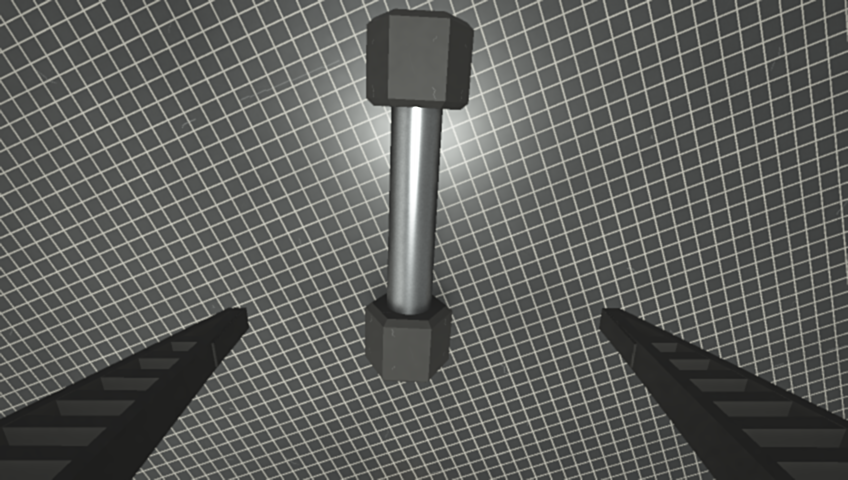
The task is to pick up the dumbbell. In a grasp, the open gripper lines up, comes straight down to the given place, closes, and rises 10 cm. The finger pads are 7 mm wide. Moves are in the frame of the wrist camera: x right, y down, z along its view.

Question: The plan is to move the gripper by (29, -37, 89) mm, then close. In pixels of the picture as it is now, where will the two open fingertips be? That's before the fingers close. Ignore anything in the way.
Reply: (379, 213) and (581, 213)

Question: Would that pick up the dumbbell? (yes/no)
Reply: yes
